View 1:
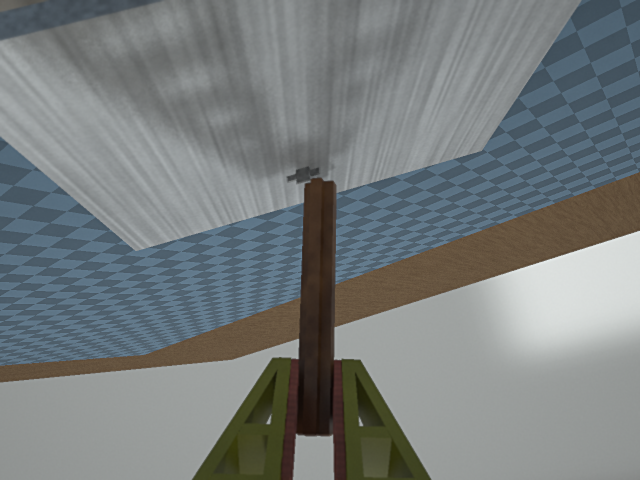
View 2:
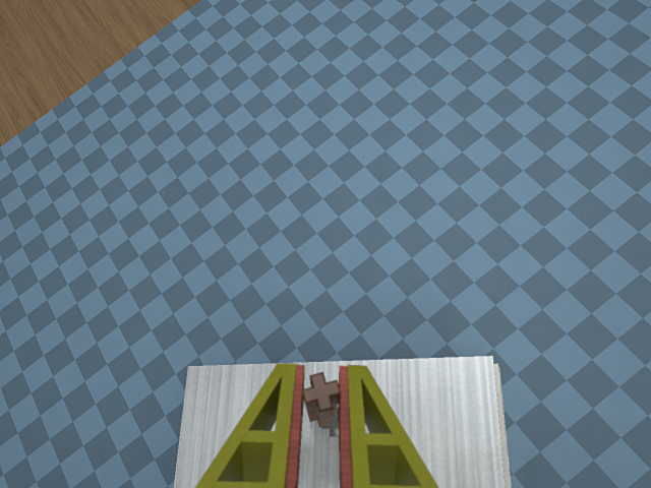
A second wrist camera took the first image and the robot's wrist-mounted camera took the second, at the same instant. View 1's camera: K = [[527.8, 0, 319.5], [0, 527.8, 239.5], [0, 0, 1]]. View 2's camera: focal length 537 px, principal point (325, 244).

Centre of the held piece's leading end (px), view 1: (320, 183)
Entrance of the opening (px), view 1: (303, 175)
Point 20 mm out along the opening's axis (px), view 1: (328, 249)
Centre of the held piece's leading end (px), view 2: (320, 413)
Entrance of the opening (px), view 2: (334, 421)
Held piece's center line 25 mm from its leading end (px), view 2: (320, 406)
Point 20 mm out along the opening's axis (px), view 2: (312, 416)
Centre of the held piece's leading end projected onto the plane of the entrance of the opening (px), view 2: (323, 414)
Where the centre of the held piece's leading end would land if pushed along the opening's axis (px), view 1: (317, 174)
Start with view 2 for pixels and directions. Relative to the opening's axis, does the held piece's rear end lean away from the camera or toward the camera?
Toward
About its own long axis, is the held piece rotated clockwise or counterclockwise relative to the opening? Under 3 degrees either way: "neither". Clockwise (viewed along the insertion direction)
Counterclockwise
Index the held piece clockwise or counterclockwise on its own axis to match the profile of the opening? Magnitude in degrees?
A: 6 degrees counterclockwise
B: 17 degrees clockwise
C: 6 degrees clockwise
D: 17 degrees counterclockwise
B
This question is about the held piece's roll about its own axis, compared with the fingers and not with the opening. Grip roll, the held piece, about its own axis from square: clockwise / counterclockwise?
Counterclockwise
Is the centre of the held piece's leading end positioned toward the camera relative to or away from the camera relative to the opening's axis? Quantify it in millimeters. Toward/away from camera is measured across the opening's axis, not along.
4 mm away
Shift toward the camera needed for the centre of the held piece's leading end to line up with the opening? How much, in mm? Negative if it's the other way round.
4
